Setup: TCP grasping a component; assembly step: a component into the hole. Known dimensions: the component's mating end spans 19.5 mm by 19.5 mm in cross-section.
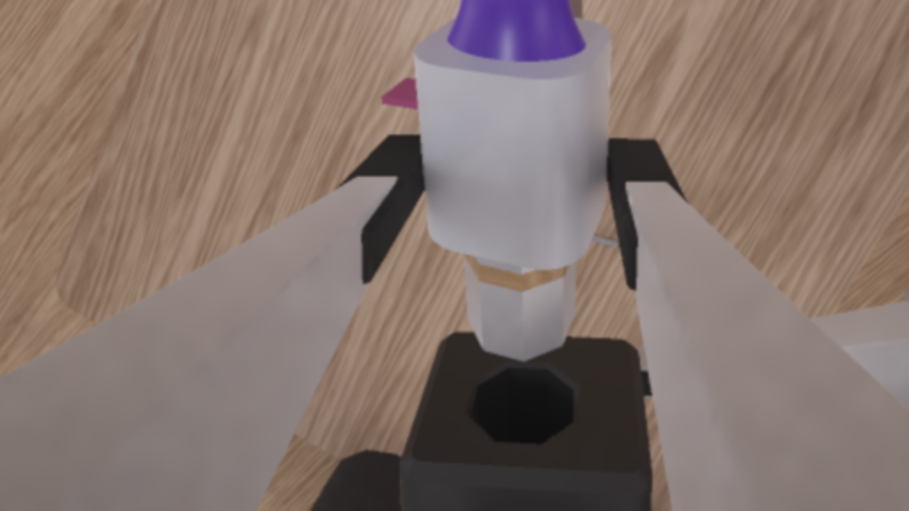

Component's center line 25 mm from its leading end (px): [519, 213]
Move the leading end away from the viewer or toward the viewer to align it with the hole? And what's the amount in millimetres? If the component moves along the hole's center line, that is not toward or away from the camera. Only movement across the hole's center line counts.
9 mm away
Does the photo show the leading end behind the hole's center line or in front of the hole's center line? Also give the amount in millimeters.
9 mm in front
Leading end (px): [521, 319]
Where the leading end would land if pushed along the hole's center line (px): [522, 431]
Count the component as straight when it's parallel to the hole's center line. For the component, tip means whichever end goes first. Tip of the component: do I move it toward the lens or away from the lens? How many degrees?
Toward the lens, 9°
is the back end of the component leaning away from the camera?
no
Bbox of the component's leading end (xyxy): [473, 285, 570, 359]
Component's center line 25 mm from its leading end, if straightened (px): [521, 201]
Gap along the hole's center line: 25 mm
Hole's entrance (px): [523, 399]
